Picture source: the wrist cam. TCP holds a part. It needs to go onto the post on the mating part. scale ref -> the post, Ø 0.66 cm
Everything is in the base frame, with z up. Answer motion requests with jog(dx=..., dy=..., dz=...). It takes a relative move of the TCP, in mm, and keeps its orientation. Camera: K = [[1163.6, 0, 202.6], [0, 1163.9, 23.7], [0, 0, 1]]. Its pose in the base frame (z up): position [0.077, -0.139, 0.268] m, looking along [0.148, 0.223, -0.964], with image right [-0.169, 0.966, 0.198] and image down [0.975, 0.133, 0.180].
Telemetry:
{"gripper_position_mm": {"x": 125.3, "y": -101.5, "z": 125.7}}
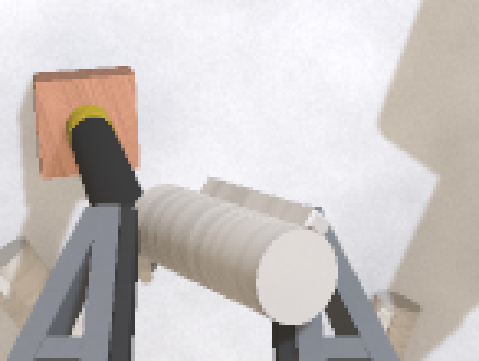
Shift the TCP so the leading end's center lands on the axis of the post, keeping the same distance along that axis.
jog(dx=9.2, dy=-0.4, dz=0.0)
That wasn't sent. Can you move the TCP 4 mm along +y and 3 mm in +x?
jog(dx=3.0, dy=4.0, dz=0.0)
